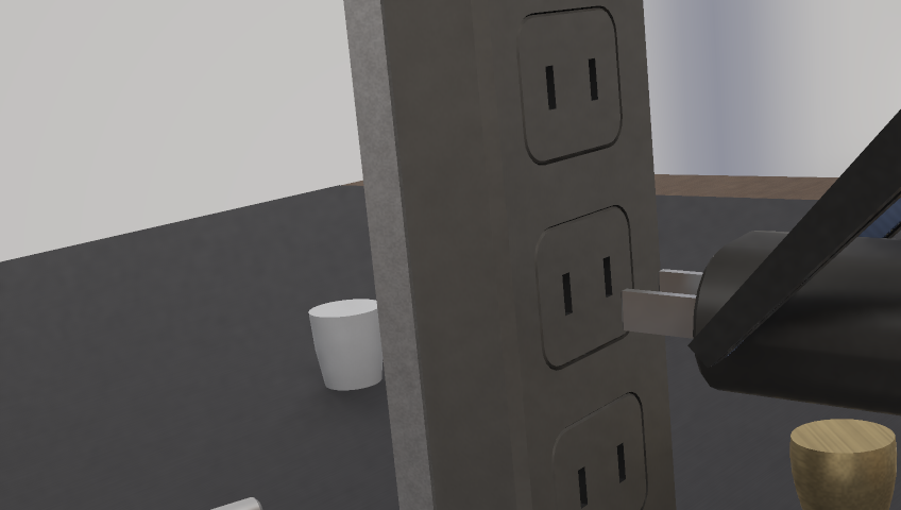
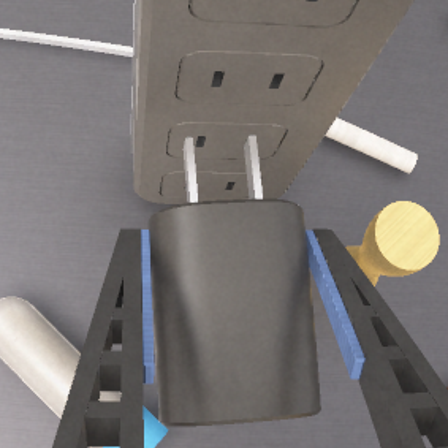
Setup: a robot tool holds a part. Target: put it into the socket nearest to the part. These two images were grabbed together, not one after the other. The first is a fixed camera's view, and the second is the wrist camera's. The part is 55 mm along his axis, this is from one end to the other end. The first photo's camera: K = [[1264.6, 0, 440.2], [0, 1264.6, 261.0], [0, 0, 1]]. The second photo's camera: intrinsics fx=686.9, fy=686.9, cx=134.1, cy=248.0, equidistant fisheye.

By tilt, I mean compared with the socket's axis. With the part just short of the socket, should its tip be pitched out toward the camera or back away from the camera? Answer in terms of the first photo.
Back away from the camera
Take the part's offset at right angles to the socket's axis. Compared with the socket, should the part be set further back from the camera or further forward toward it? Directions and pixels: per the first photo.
Further back
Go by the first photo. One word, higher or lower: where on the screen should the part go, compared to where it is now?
higher
